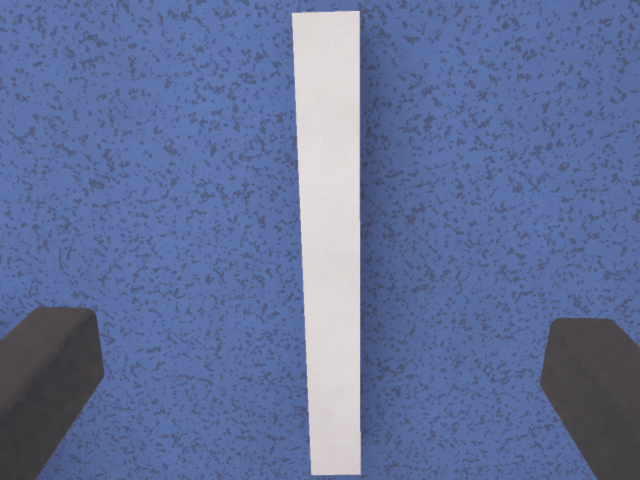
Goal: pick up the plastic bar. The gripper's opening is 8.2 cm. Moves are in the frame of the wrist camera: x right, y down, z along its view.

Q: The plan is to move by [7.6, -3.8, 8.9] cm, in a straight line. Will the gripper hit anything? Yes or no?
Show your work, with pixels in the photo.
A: Path of the gripper's tip: [322, 347] to [538, 189]
Height above the table: 9.1 cm to -0.7 cm
After 9.3 cm, a finger hits the plastic bar at [342, 187].
Answer: Yes

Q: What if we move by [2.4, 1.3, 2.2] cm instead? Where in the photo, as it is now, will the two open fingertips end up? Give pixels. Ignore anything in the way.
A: [247, 383] and [609, 391]

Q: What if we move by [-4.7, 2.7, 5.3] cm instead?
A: [12, 400] and [300, 406]

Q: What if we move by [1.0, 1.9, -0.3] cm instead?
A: [152, 450] and [604, 460]

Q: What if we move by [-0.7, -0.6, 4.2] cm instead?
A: [138, 288] and [449, 295]
